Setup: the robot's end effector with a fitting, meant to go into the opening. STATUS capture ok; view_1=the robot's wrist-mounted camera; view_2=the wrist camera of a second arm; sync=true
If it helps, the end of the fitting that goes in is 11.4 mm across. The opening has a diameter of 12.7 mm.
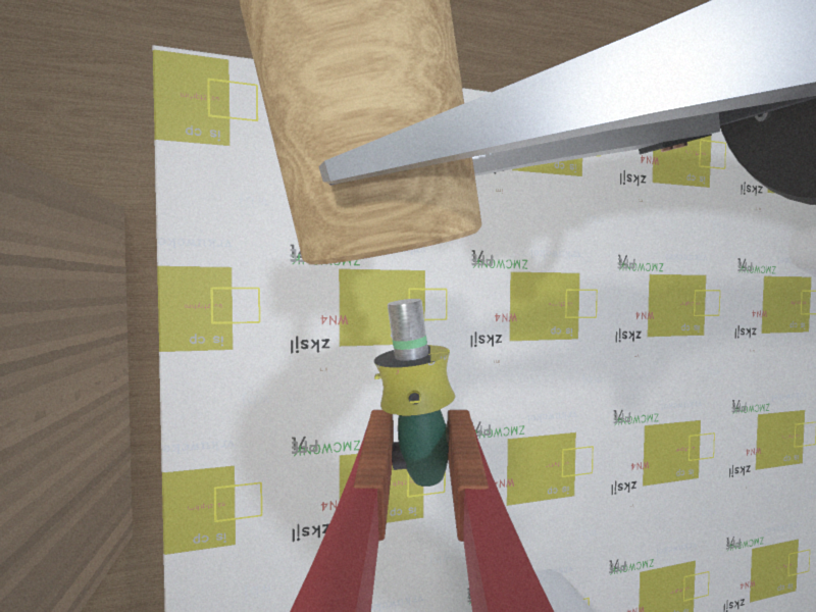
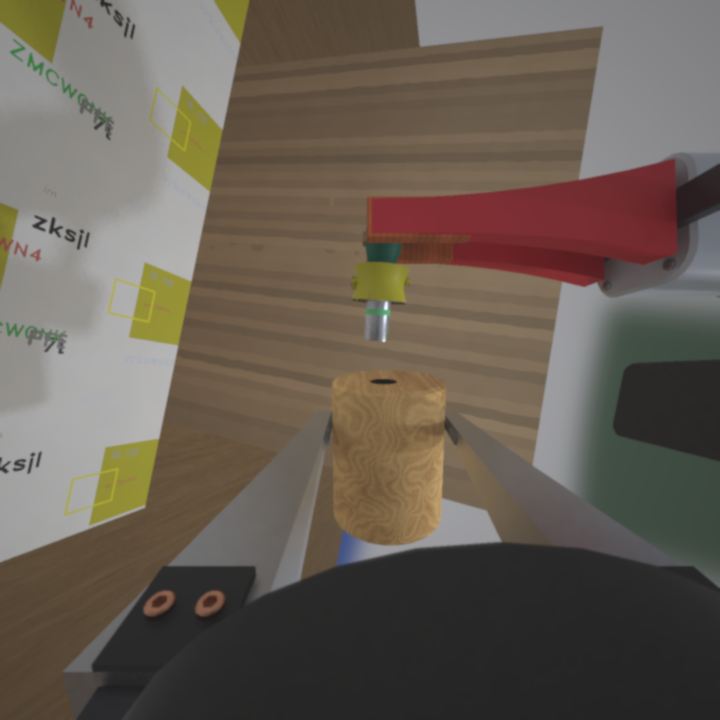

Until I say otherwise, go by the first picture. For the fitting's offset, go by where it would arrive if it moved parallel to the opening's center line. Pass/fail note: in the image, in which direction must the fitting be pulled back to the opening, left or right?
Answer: Right
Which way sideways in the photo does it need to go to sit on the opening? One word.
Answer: right
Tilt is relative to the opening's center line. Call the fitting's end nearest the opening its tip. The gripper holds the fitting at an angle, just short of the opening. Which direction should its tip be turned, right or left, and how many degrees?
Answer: Left, 3 degrees
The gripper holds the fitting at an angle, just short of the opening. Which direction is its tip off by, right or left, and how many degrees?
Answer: Right, 3 degrees
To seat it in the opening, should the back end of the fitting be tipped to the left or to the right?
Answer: right
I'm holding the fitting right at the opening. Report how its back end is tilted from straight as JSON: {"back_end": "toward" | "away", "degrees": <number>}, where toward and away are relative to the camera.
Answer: {"back_end": "toward", "degrees": 4}
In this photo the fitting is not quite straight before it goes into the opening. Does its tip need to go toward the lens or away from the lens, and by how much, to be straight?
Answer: Toward the lens, 4°
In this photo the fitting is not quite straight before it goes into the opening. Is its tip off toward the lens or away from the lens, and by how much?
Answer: Away from the lens, 4°
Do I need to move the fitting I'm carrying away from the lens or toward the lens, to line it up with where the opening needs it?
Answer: I need to move it toward the lens.
